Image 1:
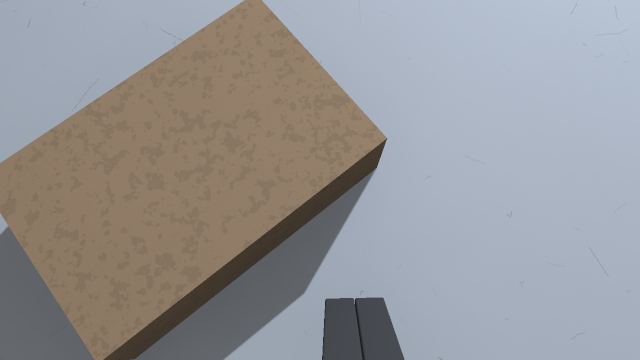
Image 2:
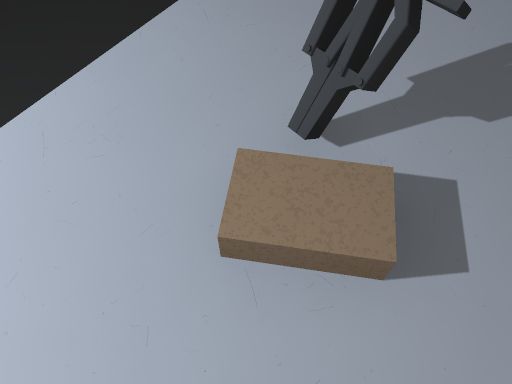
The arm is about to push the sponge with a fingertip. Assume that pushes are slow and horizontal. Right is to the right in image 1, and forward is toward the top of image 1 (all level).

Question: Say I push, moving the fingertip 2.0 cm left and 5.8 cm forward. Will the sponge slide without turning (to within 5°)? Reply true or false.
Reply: false
